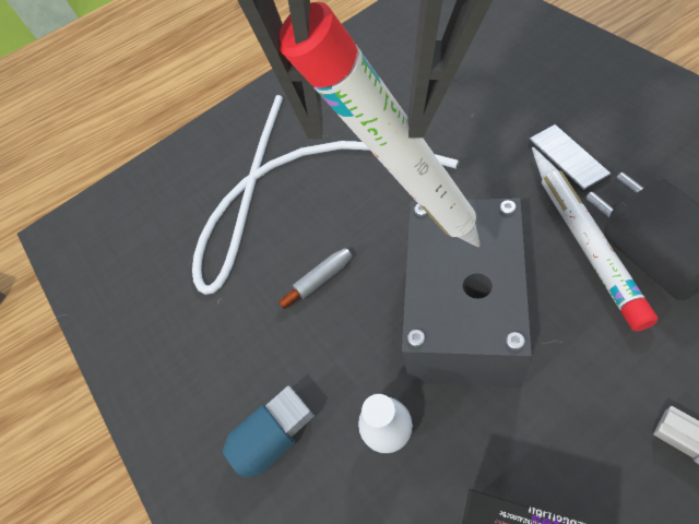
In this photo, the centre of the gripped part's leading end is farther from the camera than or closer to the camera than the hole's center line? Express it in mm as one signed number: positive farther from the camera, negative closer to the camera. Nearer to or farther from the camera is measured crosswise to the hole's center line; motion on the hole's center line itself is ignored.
-2.9
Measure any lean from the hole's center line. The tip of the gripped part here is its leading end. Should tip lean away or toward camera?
toward
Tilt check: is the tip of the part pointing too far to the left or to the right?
right
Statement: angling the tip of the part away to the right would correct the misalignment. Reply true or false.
false
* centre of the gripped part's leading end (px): (478, 245)
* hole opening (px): (477, 285)
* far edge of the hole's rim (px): (478, 273)
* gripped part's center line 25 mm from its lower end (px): (455, 217)
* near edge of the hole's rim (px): (476, 298)
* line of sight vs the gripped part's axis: 26 degrees
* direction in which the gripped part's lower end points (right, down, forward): [0.48, 0.32, 0.82]
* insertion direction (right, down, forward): [0.18, 0.51, 0.84]
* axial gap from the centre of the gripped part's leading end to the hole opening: 35.2 mm
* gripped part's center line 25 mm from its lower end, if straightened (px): (480, 201)
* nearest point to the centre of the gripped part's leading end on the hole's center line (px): (479, 238)
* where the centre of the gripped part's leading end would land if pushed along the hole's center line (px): (476, 292)
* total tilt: 20 degrees
